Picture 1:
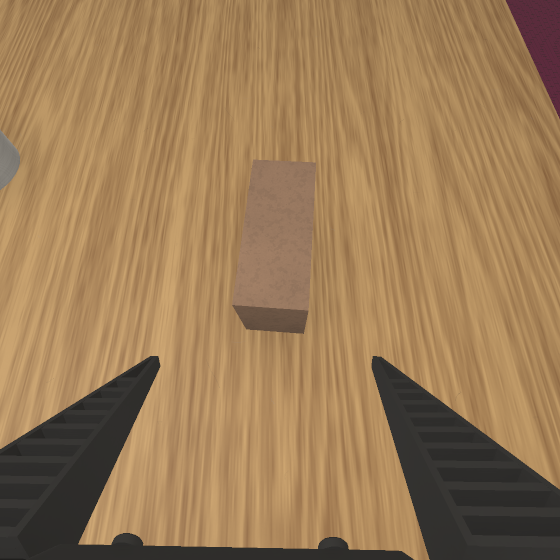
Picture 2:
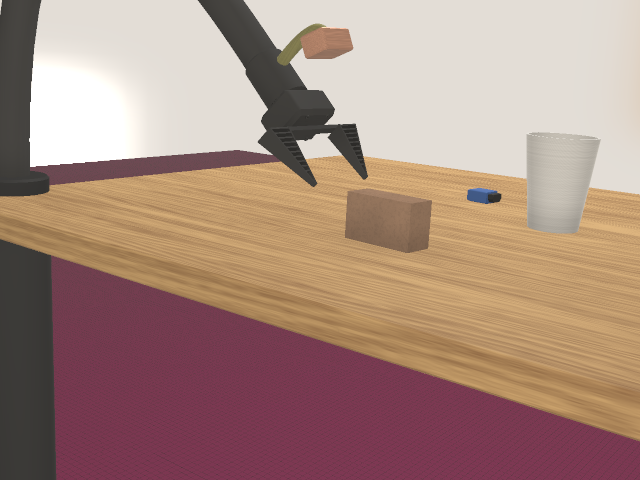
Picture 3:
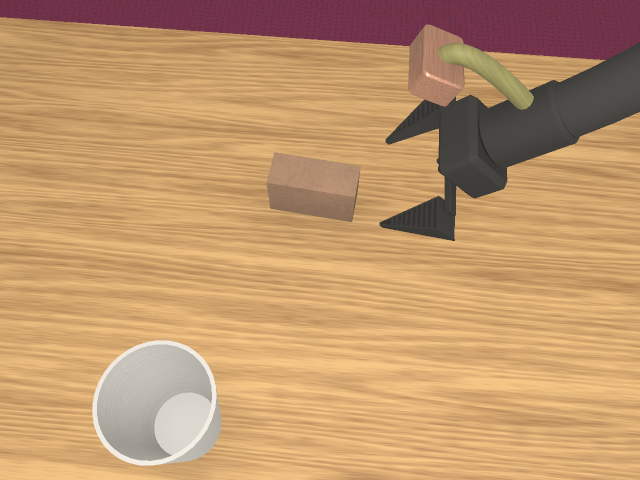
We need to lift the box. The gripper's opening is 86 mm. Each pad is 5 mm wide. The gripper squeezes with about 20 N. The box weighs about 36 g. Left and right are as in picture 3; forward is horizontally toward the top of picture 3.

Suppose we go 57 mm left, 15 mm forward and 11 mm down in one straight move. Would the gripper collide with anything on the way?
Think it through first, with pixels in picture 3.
Path of the gripper's tip: [384, 182] to [321, 174]
Height above the table: 55 mm to 44 mm
Nothing is in the way.
Answer: No
